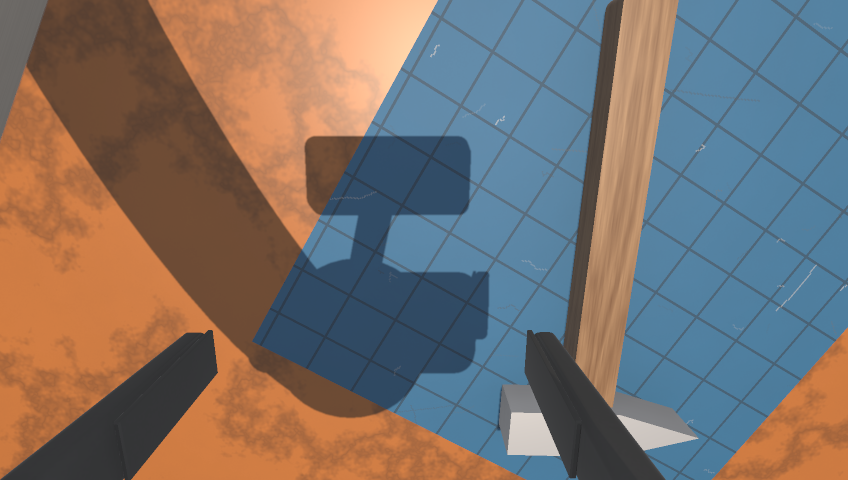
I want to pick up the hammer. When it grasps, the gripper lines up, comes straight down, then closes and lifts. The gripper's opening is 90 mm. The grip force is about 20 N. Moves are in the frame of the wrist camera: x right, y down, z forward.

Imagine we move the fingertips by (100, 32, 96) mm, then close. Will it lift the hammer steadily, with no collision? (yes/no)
yes
